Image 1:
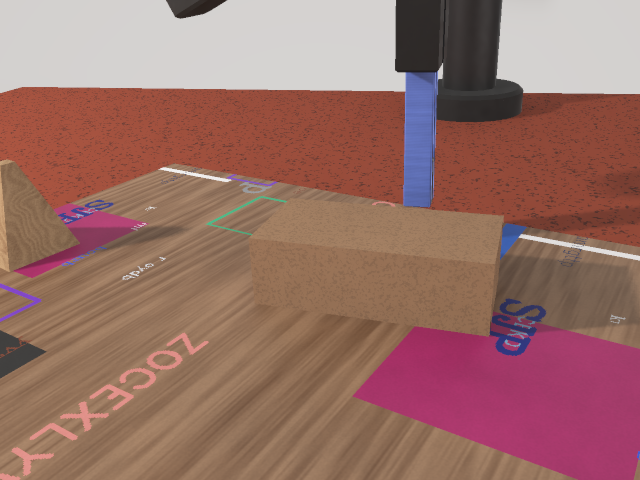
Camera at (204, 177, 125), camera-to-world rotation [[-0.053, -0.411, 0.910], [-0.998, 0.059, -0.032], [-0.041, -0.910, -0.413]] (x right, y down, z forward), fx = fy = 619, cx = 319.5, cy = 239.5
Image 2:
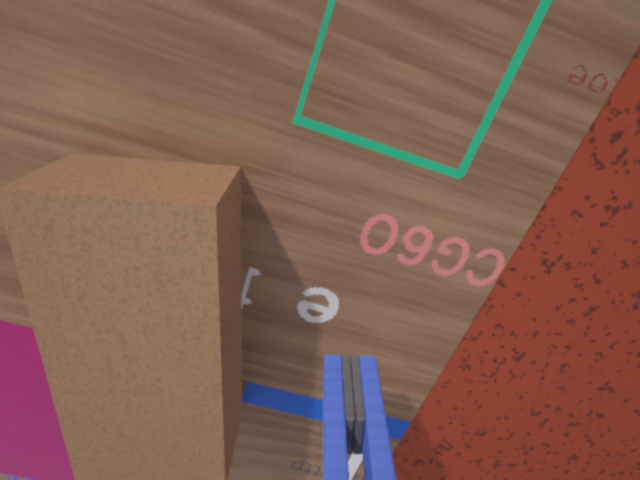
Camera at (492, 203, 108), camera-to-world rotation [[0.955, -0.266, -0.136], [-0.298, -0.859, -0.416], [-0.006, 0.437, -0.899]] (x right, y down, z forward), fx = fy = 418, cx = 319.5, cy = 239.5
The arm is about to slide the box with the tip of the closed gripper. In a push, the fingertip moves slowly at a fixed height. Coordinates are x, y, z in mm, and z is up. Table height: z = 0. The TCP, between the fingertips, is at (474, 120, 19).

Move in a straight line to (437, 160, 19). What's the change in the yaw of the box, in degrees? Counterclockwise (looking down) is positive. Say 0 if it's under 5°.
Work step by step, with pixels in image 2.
The push goes from (348, 371) to (164, 289).
In image 2, it goes mostly left.
The center of mass is at (153, 332). Projected to the push's height, it's at (147, 342).
The push's line passes above the center of mass.
Pushing left, above the center of mass, turns it counterclockwise.
Answer: 25
